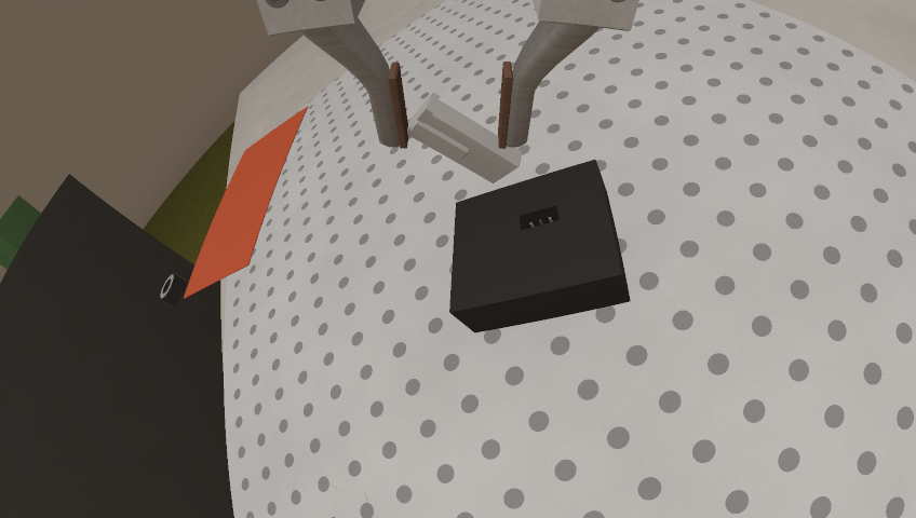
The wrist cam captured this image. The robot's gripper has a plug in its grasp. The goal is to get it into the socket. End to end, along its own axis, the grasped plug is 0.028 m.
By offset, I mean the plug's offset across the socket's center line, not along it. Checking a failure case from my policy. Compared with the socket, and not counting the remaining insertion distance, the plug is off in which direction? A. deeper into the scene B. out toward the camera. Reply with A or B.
A
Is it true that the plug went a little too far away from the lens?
Yes
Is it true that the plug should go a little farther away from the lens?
No
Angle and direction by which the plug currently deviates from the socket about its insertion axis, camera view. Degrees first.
15° clockwise
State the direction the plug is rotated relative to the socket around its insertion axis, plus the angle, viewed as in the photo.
clockwise, 15°
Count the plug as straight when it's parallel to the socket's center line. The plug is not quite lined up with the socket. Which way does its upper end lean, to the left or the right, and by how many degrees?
To the left, 25°
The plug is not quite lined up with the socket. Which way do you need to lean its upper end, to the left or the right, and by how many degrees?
To the right, 25°
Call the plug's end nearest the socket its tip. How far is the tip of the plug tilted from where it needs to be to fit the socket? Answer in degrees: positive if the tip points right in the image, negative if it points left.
+25°
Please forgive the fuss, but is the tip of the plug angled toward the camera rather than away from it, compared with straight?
Yes
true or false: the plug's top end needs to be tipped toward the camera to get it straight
true
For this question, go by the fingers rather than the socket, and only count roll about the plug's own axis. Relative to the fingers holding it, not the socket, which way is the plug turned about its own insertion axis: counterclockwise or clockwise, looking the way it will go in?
Clockwise
